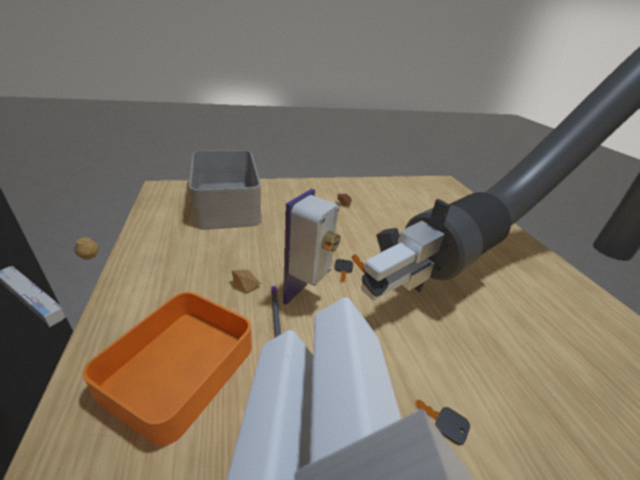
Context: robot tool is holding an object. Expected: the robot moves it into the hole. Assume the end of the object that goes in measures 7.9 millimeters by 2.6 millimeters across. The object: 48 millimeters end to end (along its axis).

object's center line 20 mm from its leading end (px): x=365, y=270
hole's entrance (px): x=335, y=243
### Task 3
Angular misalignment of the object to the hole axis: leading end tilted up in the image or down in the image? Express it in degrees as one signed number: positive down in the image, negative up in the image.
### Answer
-27
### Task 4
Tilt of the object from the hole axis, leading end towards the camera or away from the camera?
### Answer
towards
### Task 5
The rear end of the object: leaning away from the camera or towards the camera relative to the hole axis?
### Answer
away
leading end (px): x=352, y=254
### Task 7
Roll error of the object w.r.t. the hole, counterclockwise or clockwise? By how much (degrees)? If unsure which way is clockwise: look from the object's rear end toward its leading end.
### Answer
Can't tell exactly from this view: probably between 27° clockwise and 32° counterclockwise. A closer look or another angle would help.
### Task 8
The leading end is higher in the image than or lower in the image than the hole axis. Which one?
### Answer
lower
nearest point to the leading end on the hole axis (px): x=354, y=251
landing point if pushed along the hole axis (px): x=334, y=247
